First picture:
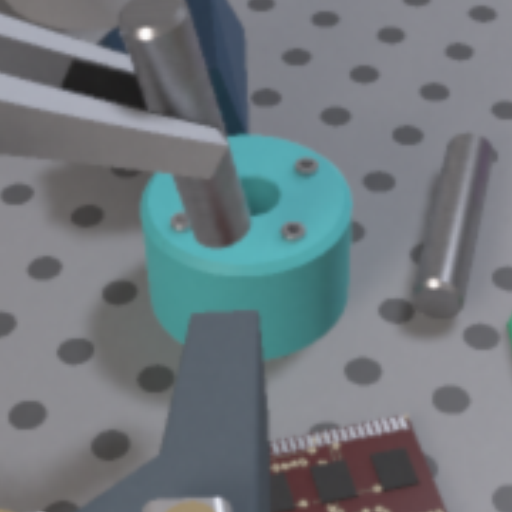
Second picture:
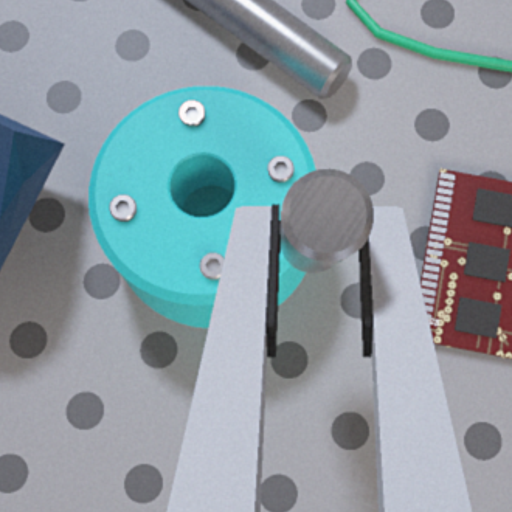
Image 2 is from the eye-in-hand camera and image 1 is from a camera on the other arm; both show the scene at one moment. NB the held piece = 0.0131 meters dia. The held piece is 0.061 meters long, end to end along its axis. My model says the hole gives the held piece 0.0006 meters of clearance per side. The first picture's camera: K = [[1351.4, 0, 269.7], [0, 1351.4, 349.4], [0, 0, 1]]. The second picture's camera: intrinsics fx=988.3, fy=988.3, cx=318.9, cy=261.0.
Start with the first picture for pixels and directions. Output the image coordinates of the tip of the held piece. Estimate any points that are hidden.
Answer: (223,228)
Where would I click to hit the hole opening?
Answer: (249,195)
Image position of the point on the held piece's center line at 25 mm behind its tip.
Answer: (196,147)
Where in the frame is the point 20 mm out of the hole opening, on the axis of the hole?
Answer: (247,127)
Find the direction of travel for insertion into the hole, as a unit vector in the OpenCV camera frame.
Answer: [0.02, 0.68, 0.73]
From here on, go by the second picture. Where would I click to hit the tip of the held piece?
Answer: (312,240)
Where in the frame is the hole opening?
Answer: (202,185)
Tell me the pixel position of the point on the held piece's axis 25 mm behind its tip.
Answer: (317,232)
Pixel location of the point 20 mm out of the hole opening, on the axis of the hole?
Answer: (192,153)
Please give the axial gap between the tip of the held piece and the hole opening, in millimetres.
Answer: 15 mm
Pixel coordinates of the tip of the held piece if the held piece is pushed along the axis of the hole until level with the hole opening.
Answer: (311,258)
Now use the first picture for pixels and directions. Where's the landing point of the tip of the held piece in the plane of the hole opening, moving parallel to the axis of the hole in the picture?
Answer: (225,278)
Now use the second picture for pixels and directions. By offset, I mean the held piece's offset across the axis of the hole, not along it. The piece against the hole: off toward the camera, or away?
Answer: toward the camera
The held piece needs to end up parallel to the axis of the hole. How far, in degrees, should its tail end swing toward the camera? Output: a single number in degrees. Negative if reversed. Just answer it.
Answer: -12
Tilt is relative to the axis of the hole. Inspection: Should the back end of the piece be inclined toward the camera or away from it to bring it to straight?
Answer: The back end should be inclined 12° away from the camera.
